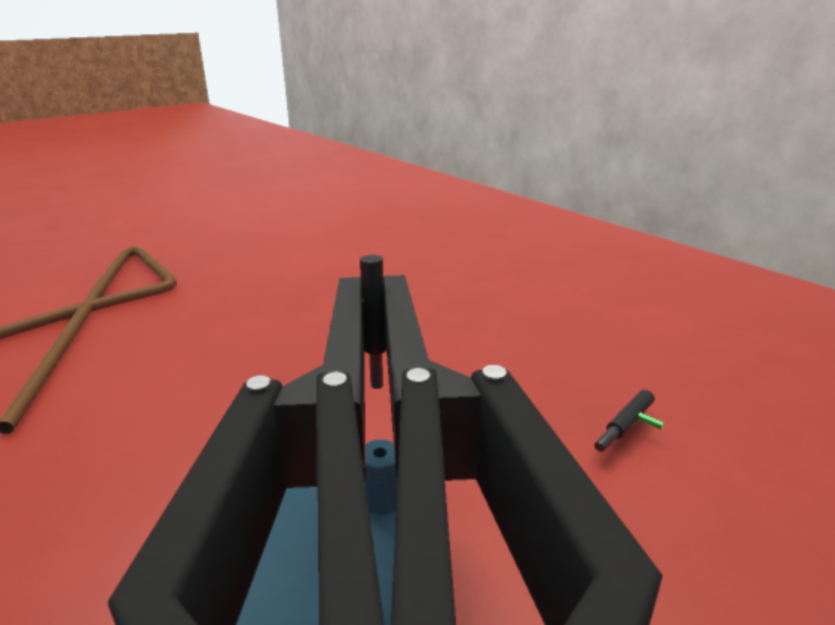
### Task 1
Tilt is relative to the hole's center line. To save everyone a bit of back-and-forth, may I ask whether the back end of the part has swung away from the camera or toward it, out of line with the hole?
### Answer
Away
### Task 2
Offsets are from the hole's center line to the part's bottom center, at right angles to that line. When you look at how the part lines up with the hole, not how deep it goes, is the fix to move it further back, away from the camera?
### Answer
No
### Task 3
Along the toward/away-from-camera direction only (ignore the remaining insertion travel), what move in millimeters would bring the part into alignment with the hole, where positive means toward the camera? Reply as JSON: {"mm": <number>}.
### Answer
{"mm": 3}
